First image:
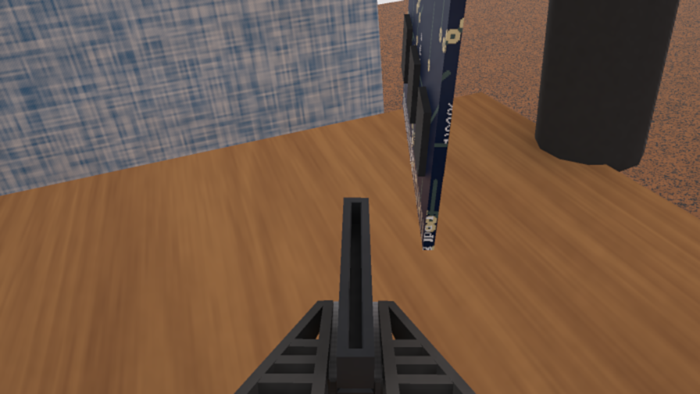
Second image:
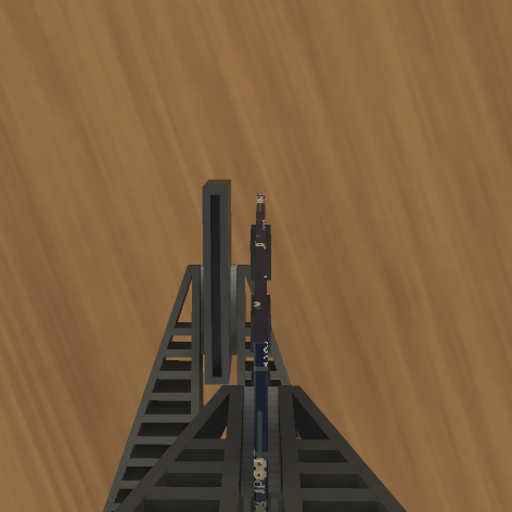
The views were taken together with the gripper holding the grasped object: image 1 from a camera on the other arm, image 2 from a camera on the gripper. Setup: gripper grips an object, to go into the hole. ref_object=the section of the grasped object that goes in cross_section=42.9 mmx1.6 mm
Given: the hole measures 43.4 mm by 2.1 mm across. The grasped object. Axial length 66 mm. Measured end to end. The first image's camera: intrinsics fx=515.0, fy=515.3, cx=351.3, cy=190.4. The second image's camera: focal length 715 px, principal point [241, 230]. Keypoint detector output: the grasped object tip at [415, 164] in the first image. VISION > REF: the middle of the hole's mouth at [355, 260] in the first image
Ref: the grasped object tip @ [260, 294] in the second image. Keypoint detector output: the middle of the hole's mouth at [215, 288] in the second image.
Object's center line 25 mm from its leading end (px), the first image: [427, 24]
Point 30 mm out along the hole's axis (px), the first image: [356, 111]
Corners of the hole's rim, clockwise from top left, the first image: [351, 201], [360, 201], [362, 347], [348, 347]
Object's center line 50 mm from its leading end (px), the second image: [260, 432]
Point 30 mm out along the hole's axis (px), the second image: [206, 323]
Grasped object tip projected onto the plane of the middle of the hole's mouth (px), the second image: [260, 275]
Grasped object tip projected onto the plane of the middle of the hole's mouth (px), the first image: [409, 251]

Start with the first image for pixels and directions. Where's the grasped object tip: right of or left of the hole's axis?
Right

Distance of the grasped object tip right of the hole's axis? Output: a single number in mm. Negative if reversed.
10

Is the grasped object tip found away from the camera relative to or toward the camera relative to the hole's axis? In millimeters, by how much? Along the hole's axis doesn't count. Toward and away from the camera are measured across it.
Away, 4 mm

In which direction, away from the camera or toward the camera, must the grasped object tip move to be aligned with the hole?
Toward

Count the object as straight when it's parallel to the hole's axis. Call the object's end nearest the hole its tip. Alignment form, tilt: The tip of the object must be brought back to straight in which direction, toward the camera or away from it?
The tip must be brought back 9° toward the camera.

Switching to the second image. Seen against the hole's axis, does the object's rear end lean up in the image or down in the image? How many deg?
Down, 9°

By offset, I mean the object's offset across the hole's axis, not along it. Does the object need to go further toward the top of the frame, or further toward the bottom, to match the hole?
Further toward the bottom

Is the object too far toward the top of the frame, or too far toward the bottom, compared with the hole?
Too far toward the top
